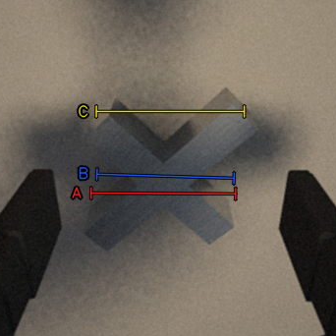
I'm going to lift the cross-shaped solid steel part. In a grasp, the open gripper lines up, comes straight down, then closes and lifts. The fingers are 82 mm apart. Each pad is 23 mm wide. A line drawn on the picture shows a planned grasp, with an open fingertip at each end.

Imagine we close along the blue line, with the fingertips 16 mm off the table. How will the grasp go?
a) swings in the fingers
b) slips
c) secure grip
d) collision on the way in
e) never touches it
c
